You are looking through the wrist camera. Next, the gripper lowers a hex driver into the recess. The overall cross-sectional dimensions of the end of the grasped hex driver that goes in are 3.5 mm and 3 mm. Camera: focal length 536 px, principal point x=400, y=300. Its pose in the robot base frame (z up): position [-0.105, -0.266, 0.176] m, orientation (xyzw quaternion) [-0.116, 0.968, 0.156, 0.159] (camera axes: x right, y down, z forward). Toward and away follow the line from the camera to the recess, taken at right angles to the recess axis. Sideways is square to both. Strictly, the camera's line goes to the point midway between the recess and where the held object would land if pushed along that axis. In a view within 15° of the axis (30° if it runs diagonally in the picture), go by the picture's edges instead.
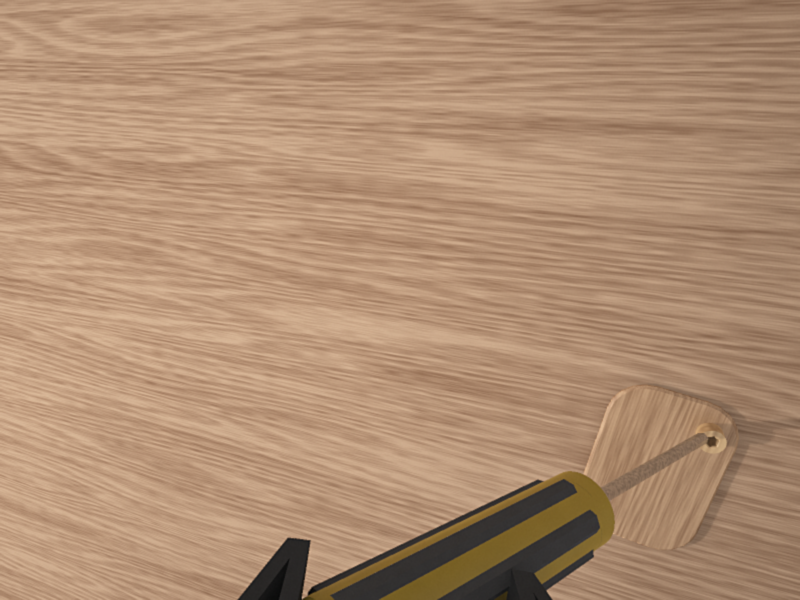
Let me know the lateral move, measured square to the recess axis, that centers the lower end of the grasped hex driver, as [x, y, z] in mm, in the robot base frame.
[-3.8, 1.9, 0.0]
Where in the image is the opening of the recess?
x=712, y=442
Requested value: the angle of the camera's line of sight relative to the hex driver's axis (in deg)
28
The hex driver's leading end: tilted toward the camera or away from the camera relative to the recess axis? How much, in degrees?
19° away
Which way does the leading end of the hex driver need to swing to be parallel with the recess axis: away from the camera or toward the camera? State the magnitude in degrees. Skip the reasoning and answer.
19° toward
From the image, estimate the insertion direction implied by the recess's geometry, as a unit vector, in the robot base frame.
[0.00, 0.00, -1.00]
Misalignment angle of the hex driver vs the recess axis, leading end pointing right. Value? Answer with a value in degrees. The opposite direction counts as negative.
26
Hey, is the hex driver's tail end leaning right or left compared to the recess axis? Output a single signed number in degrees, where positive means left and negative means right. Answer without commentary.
26
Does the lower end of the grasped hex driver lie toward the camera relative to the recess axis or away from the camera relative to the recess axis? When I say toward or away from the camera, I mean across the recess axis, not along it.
toward
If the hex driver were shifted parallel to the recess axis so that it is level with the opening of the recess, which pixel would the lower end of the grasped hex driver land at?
x=700, y=432
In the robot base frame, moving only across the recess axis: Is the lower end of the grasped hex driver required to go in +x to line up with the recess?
no
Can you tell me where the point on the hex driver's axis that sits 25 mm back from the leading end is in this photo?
x=663, y=460
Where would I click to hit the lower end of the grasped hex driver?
x=702, y=437
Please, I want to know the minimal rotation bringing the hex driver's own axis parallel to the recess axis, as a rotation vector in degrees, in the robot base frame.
[0, -32, 0]
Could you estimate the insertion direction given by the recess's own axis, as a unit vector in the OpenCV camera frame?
[0.34, -0.27, 0.90]
